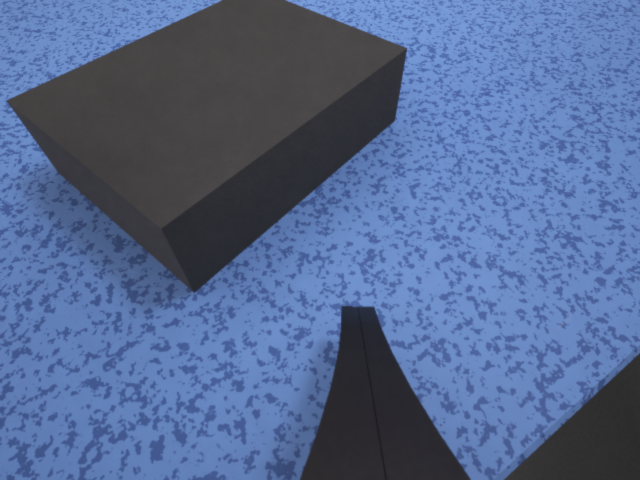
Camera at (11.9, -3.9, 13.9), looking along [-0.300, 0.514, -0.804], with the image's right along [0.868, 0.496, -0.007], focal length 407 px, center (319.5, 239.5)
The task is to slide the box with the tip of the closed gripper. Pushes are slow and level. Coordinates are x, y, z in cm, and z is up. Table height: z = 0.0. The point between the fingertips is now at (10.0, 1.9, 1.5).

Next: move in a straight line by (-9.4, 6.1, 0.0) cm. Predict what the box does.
It slides along with almost no turn.
